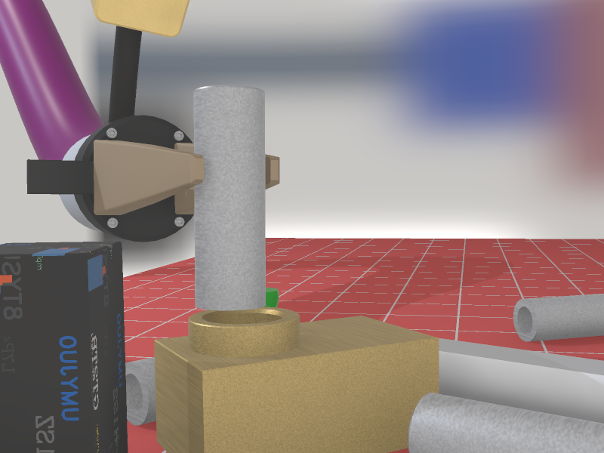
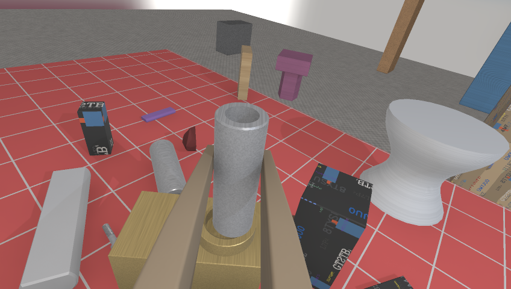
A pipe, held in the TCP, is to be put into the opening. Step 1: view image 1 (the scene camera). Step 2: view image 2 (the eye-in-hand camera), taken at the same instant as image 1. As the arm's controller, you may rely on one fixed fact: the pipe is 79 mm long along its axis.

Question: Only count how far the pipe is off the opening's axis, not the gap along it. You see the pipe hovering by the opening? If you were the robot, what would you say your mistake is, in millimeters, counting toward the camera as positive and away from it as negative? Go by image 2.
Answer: +3 mm
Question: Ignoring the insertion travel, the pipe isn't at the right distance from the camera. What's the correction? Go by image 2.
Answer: Move it farther from the camera.
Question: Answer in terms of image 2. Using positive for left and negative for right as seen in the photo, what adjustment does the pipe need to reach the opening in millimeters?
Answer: +4 mm
